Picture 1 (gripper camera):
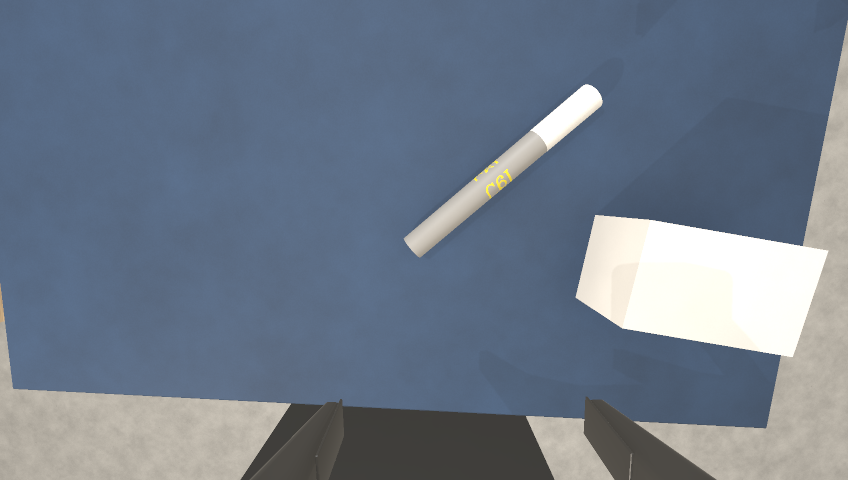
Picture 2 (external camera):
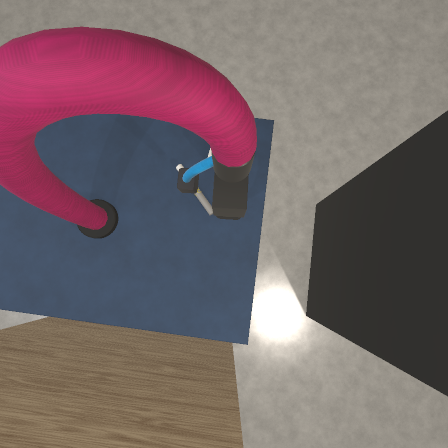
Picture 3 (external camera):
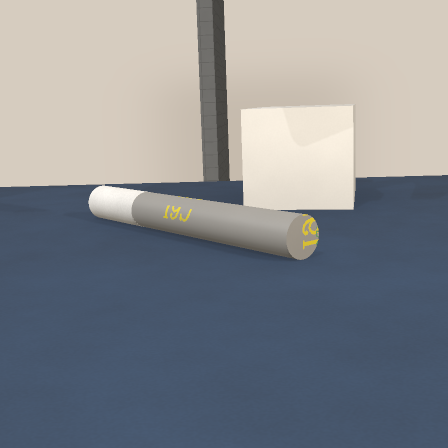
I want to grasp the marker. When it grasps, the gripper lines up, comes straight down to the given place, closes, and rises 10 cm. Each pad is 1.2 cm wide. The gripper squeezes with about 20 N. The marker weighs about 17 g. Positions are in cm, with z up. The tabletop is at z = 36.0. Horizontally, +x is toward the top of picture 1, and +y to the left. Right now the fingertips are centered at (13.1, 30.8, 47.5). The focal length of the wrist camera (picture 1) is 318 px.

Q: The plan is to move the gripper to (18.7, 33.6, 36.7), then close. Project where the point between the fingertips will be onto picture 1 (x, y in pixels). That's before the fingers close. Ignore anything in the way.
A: (401, 217)

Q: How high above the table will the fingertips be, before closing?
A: 0.7 cm

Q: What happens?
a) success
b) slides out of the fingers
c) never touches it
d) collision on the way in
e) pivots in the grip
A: d
